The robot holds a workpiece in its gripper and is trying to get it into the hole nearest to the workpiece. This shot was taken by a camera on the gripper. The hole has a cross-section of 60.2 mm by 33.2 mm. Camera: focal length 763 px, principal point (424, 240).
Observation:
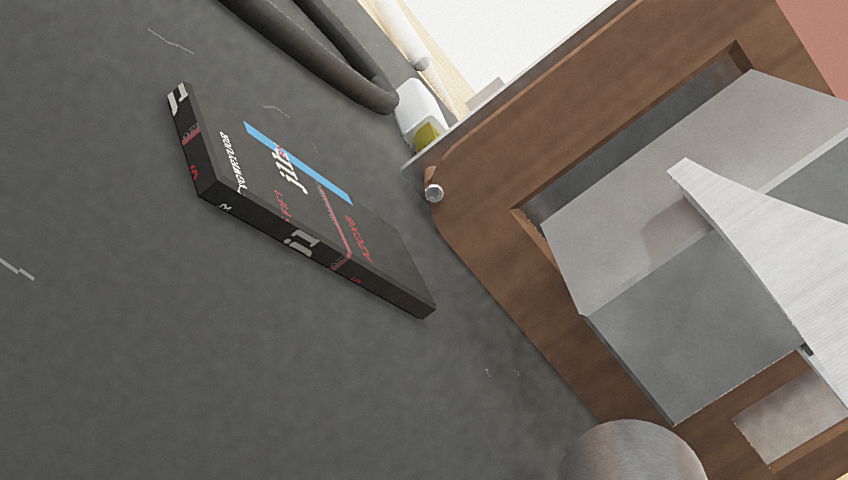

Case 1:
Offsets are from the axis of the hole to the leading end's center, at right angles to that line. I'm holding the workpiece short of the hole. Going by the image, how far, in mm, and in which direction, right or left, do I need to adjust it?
2 mm, left

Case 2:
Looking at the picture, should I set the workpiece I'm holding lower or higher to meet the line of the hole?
higher

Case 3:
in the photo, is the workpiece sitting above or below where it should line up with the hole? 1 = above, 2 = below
2
